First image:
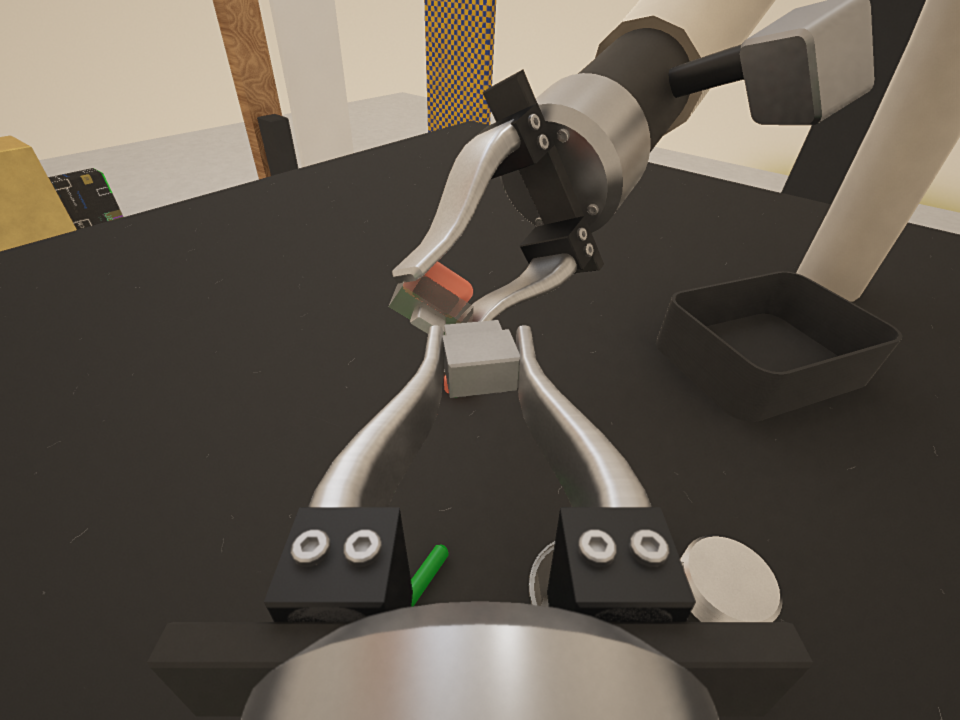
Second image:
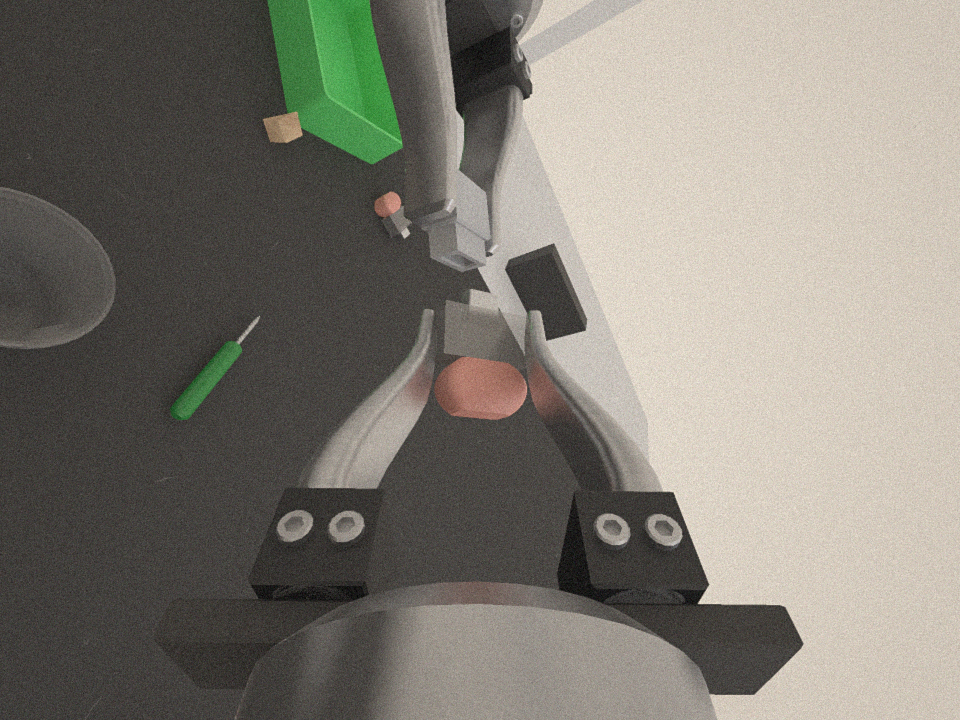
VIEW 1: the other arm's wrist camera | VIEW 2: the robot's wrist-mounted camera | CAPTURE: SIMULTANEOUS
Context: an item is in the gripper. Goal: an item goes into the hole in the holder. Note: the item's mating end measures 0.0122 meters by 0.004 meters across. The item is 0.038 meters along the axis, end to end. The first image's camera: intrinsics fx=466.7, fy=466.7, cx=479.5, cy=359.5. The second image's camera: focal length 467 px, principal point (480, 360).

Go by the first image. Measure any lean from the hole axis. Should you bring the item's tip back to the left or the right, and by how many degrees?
The right, 12°

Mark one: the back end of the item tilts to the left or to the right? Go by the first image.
right

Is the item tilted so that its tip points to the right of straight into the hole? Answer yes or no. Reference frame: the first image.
no

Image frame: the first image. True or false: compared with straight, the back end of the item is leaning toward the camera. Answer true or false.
false

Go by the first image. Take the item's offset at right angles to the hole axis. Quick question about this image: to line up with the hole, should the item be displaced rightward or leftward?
It should be displaced rightward.
